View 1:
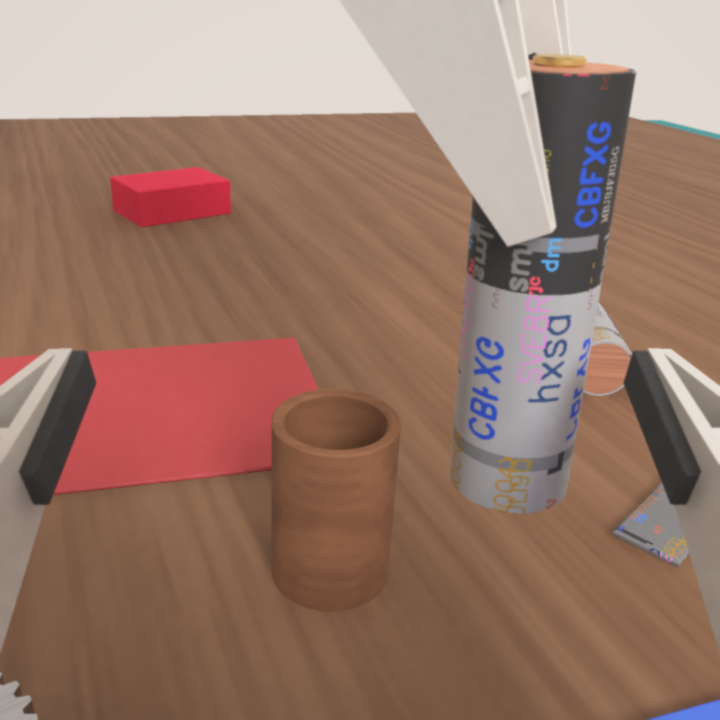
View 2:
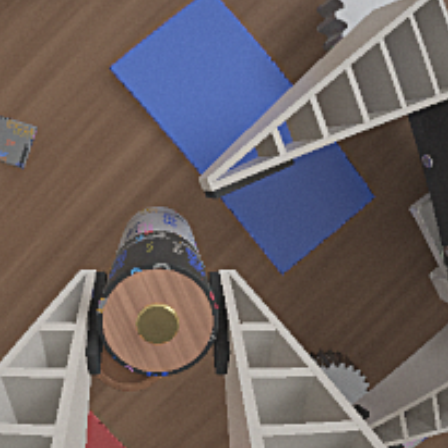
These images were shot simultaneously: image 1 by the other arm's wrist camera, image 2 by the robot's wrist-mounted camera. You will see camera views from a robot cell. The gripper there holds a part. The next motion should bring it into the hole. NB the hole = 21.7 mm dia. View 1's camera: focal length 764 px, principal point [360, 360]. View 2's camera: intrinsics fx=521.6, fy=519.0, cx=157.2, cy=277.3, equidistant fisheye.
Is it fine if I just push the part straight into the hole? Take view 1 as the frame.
No. Move the part 34.0 mm left and 19.3 mm away from the camera. Then slide it straight in.
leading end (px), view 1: [507, 479]
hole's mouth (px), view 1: [336, 419]
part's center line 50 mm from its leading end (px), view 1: [541, 205]
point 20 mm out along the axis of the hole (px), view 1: [340, 332]
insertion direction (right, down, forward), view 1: [-0.05, 0.89, 0.45]
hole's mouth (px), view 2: [128, 354]
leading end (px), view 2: [157, 240]
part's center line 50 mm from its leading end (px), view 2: [157, 288]
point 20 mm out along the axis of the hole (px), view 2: [125, 380]
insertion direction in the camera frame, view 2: [0.00, -0.23, 0.97]
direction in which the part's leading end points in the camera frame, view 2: [0.00, -0.27, 0.96]
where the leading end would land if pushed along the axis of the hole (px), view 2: [157, 239]
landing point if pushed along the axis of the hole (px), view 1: [505, 492]
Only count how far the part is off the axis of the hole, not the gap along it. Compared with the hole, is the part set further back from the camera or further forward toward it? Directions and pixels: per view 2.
Further forward
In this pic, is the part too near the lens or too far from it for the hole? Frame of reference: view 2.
Too near
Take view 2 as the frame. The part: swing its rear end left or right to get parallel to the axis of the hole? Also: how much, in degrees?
0 degrees
